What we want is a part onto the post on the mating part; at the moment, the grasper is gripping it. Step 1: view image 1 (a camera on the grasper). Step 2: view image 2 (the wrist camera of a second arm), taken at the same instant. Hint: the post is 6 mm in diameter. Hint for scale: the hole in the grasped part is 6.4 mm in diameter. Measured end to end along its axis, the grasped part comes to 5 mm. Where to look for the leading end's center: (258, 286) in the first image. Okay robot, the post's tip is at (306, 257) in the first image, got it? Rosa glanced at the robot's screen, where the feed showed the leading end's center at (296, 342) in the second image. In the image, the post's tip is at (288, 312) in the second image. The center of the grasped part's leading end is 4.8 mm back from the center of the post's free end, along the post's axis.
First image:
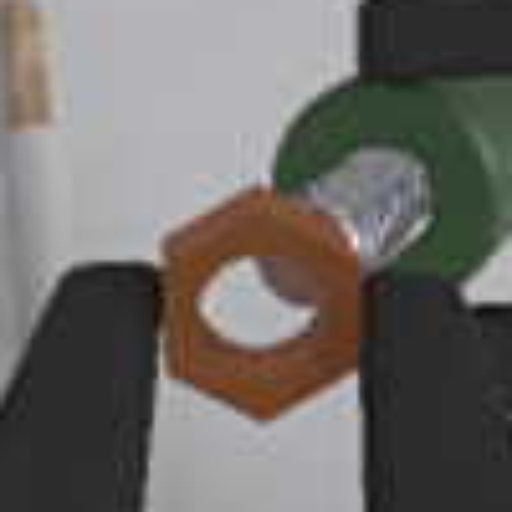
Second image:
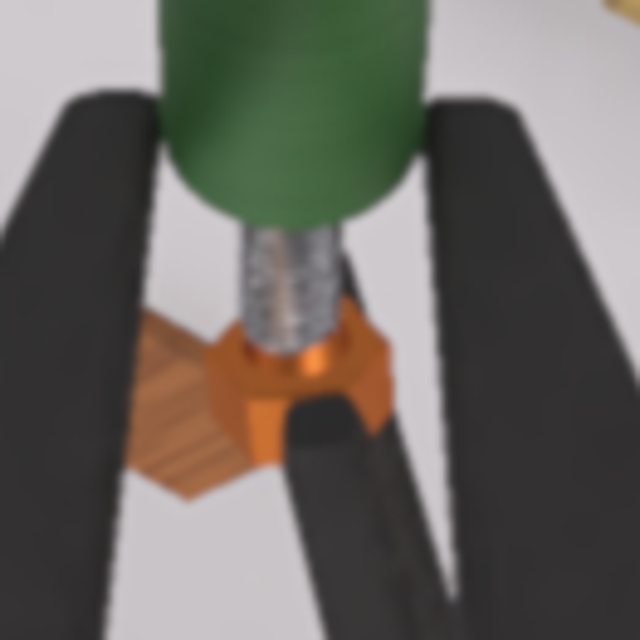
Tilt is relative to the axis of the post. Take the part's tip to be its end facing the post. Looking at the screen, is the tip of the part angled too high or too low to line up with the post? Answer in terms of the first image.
Too high
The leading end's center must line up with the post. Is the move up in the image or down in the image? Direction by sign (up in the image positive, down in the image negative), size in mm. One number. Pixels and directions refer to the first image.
0.5
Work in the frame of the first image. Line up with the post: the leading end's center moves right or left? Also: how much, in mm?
1.2 mm right
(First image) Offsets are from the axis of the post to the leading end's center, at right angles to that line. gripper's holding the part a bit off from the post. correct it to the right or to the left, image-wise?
to the right
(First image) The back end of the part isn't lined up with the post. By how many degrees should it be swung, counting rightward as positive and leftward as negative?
-18°
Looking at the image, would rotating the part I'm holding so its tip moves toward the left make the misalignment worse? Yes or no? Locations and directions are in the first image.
Yes
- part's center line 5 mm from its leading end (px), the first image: (262, 318)
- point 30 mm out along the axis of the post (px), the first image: (118, 405)
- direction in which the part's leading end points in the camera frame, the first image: [-0.07, -0.27, 0.96]
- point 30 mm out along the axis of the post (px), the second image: (283, 577)
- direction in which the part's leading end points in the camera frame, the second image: [-0.07, -0.87, -0.49]
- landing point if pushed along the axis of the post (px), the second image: (297, 295)
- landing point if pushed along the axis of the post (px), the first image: (283, 266)
